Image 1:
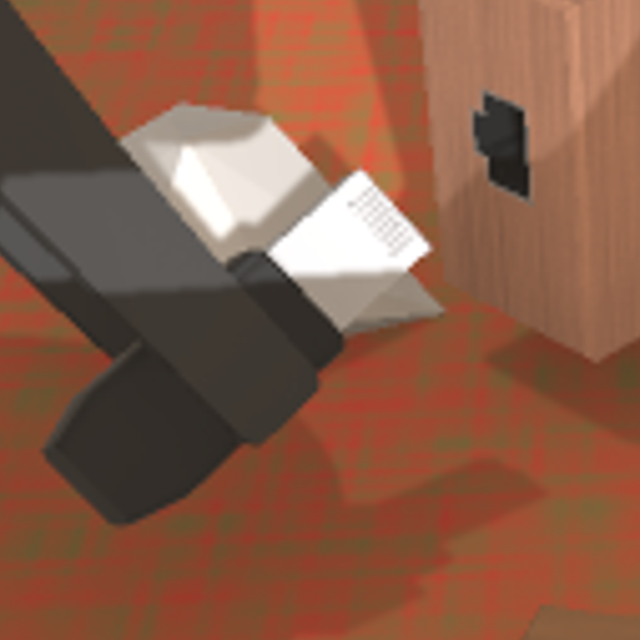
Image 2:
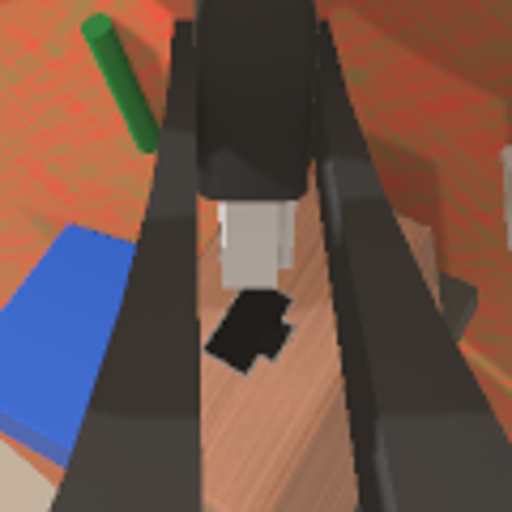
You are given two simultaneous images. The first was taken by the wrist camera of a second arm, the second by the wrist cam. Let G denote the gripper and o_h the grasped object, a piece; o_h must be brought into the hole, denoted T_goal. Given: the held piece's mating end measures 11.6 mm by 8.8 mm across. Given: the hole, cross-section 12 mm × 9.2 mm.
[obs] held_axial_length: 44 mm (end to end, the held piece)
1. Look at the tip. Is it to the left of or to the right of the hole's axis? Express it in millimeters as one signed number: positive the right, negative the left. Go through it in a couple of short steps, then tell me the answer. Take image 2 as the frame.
Tip at (246, 255), hole at (248, 324)
Gap along the axis ≈ 16.4 mm
Pushed straight in, it lands at (267, 316)
Its miss has a component of 20.8 px to the right
Scale that way ≈ 7.39 px/mm
Offset = 20.8 / 7.39 = 2.8 mm
So: +2.8
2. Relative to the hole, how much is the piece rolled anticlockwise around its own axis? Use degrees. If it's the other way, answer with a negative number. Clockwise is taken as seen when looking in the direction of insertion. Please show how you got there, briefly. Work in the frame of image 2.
Across its tip, its midline runs from (212, 255) to (281, 255)
Matched to the hole, that would run from (218, 240) to (276, 271)
So it's rolled about 36° anticlockwise
So: +36
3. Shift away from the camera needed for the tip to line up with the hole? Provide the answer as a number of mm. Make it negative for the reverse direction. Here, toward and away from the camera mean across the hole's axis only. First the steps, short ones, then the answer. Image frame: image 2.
Image 2: tip at (246, 255), hole at (248, 324)
Image 1: tip at (387, 211), hole at (507, 146)
Let g be the gap along the axis, d the offset away from image 2's camera, and s the offset to the right in image 2
s ≈ 2.8 mm
In image 2 it looks 7.7 mm out along the axis: 0.46 g + 0.89 d - 0.02 s = 7.7
In image 1 it looks 15.1 mm out along the axis: 0.83 g - 0.15 d + 0.54 s = 15.1
Solving: g = 16.4 mm, d = 0.2 mm
So: -0.2
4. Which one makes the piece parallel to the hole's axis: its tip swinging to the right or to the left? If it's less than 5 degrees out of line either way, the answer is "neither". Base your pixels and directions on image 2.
right
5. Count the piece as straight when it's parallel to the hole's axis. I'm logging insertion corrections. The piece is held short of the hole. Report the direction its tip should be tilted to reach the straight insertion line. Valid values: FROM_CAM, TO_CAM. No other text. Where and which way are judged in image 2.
FROM_CAM
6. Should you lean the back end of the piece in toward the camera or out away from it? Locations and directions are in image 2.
toward
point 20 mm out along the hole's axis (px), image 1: (370, 210)
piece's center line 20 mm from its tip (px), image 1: (257, 330)
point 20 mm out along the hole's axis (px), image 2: (221, 250)
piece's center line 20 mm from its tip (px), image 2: (251, 129)
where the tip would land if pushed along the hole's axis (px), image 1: (498, 159)
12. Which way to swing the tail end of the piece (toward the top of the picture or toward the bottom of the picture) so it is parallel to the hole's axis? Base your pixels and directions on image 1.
up
